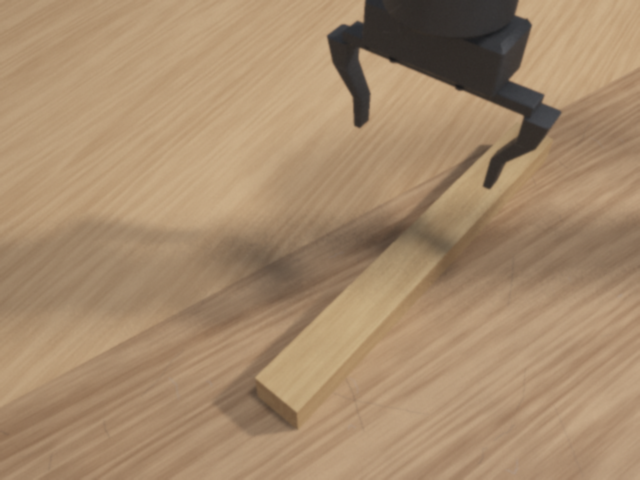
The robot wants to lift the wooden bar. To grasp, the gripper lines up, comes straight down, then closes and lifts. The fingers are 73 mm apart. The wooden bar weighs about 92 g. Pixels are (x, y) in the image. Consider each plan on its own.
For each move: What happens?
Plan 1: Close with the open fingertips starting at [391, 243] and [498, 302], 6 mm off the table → It's held firmly, and lifts cleanly.
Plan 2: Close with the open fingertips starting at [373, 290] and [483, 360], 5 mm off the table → A finger hits the wooden bar on the way in.
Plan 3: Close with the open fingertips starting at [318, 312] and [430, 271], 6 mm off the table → A finger hits the wooden bar on the way in.
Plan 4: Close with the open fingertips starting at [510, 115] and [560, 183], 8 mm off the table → It slips out as the fingers close.
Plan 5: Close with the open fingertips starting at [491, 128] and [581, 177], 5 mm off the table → It's held firmly, and lifts cleanly.
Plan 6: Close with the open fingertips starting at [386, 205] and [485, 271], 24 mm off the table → The fingers miss it, and close on air.
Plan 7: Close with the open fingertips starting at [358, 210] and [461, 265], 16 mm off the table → It's held firmly, and lifts cleanly.
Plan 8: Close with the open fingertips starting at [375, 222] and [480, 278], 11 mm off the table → It's held firmly, and lifts cleanly.
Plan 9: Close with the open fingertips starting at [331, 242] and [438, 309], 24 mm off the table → The fingers miss it, and close on air.
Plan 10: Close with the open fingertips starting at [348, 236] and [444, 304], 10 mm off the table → It's held firmly, and lifts cleanly.
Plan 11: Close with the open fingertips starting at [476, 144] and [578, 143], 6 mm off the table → It slips out as the fingers close.
